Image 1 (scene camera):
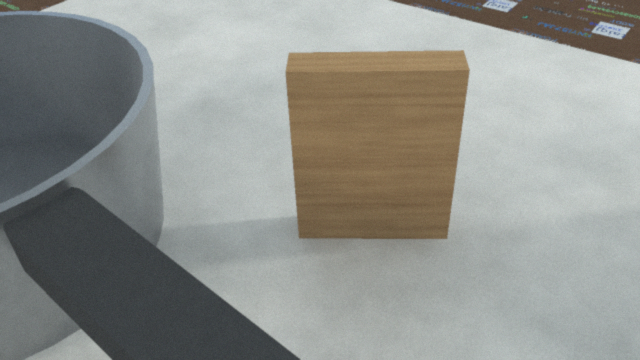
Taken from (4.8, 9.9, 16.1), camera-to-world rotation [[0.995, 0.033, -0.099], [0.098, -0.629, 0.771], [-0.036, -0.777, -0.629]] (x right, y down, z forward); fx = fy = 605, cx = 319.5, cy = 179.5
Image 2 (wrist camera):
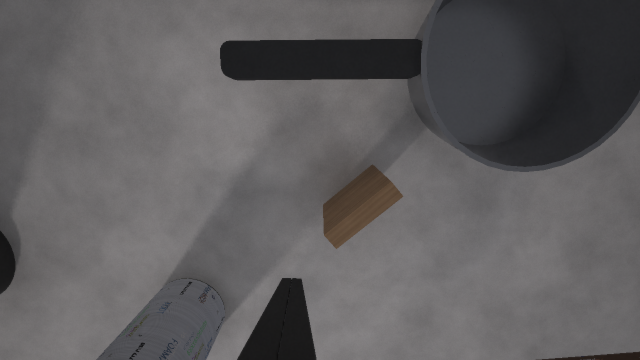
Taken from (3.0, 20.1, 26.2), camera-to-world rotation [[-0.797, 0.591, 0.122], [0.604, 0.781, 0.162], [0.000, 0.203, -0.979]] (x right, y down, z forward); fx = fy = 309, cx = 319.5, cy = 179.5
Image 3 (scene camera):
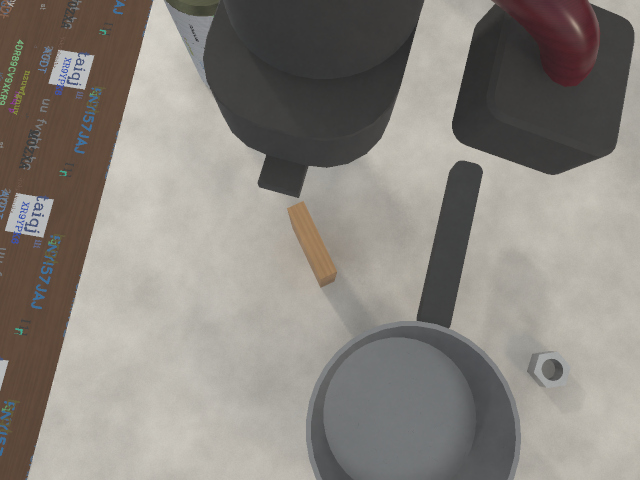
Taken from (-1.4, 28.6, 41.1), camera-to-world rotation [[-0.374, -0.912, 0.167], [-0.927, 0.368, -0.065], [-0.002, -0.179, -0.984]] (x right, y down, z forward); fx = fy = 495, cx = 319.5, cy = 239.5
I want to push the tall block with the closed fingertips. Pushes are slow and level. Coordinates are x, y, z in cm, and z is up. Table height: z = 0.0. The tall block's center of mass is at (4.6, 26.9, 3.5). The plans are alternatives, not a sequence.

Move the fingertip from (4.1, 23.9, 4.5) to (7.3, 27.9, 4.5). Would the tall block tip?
Yes

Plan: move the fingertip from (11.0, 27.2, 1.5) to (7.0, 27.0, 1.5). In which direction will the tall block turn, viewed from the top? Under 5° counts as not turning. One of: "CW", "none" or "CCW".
none

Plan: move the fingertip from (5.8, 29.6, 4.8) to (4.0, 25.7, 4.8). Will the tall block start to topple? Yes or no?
Yes
